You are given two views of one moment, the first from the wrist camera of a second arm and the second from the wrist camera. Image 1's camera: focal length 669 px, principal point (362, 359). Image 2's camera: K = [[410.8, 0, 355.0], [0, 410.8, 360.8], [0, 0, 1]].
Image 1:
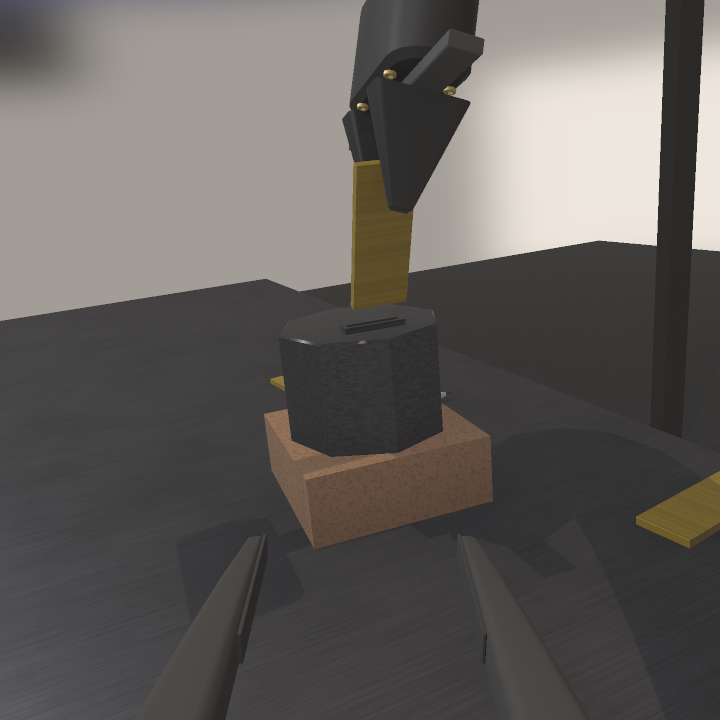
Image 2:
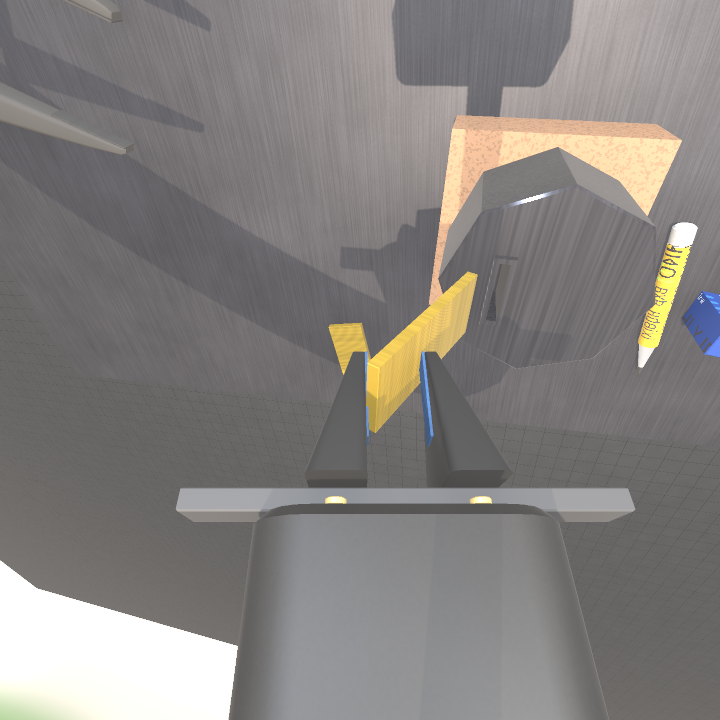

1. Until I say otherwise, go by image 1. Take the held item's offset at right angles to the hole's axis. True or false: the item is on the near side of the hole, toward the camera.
True

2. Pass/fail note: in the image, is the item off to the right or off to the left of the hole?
Off to the right

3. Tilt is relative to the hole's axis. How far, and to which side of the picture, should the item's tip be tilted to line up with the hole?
6° to the right

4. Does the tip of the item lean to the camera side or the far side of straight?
It leans to the far side, by 20°.

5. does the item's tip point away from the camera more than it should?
yes

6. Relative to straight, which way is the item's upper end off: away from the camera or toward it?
Its upper end is off toward the camera.
